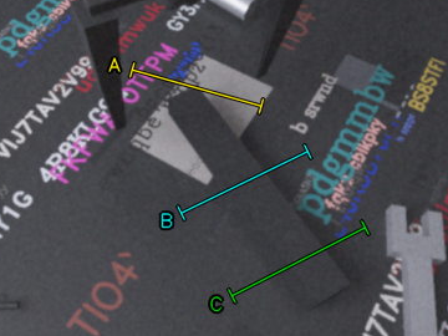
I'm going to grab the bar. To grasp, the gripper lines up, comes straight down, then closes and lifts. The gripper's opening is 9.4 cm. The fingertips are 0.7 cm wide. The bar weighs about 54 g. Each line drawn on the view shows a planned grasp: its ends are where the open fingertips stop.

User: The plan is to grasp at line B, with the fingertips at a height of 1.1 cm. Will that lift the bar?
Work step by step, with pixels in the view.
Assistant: Open fingertips: (181, 213) and (307, 151)
Way in: clear.
The fingers overlap it by 0.5 cm from their tips.
Width at the pads: 2.2 cm
Once gripped, the pads press on it head-on.
Weight: about 54 g
Center of mass: (248, 187), 0.3 cm horizontally from the middle of where it's gripped
The pads can hold that.
Answer: Yes
